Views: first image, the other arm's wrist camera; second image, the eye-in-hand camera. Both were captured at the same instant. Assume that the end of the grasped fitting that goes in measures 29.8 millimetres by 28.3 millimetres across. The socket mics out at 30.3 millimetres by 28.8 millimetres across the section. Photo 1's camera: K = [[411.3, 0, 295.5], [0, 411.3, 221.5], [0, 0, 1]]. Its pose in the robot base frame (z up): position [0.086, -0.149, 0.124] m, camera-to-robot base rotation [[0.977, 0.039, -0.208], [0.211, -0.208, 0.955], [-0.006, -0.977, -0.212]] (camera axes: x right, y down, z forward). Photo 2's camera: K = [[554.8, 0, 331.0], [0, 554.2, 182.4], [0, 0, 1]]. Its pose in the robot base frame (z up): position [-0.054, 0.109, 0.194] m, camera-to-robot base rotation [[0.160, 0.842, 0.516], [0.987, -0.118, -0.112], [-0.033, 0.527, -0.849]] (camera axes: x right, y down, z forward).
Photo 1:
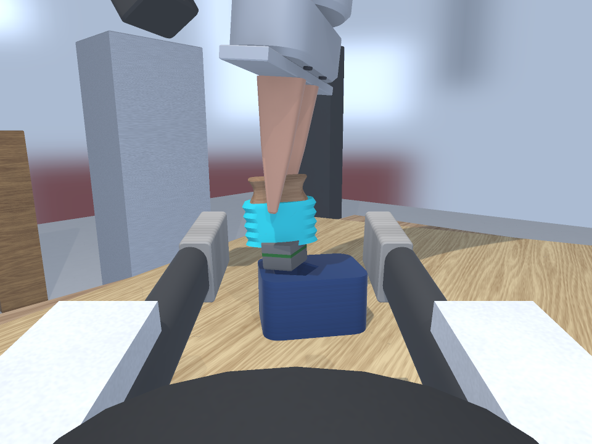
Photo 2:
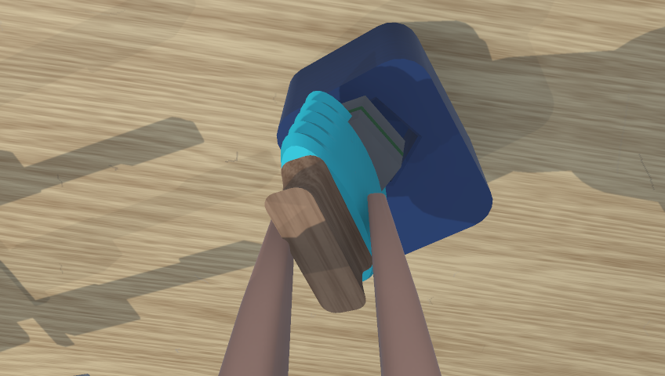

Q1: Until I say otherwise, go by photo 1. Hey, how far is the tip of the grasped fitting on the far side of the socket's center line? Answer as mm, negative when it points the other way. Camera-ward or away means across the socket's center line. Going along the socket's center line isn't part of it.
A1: -2.4
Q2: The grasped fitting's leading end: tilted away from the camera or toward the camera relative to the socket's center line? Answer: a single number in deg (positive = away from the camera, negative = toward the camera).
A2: 8
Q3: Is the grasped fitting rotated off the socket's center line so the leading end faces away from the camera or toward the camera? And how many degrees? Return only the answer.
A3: Away, 8 deg
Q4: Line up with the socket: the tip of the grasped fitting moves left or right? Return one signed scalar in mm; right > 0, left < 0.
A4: 6.6
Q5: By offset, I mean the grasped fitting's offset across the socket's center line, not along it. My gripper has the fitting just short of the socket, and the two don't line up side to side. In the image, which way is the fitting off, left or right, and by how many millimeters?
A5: Left, 6.6 mm
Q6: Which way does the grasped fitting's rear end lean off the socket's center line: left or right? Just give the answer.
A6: Left
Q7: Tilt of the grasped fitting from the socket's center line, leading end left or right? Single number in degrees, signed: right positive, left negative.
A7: 3
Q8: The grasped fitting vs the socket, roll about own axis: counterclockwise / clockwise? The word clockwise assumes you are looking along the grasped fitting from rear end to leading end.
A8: Clockwise
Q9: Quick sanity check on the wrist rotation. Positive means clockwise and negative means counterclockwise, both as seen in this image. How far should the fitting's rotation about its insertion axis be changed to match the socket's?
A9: -7°
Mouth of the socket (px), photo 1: (293, 267)
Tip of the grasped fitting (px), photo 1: (283, 261)
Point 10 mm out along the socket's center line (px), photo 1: (293, 253)
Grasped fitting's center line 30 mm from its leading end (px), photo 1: (280, 218)
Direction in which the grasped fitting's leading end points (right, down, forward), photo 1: [0.05, 0.94, 0.35]
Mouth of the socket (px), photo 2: (368, 146)
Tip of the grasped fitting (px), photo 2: (353, 139)
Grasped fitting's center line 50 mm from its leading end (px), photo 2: (322, 238)
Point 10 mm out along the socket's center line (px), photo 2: (369, 162)
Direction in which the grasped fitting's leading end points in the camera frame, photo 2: [0.18, -0.53, 0.83]
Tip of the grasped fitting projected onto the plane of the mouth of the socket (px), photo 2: (353, 131)
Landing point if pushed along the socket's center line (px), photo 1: (283, 269)
